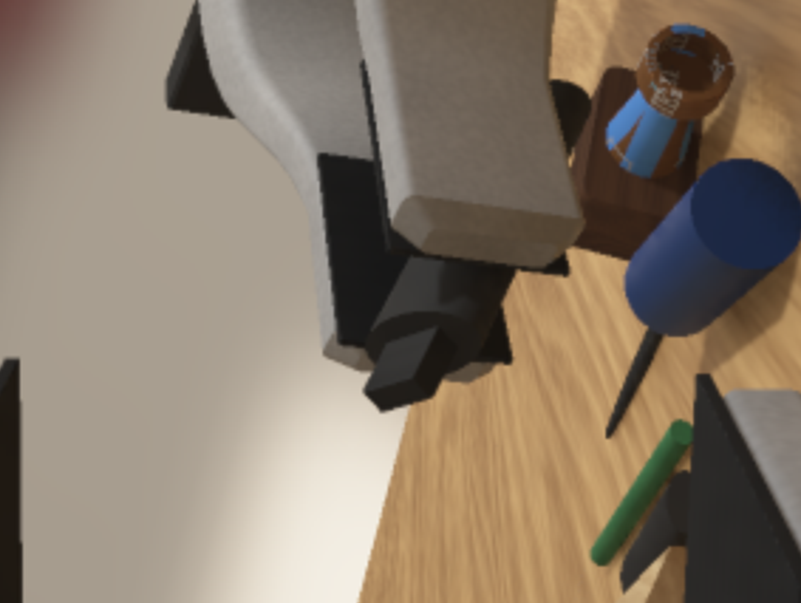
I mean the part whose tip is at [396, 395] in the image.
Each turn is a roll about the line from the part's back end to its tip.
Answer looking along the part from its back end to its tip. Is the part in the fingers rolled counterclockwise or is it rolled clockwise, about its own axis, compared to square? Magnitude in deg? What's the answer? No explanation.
counterclockwise, 29 degrees

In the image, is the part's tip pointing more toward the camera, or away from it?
toward
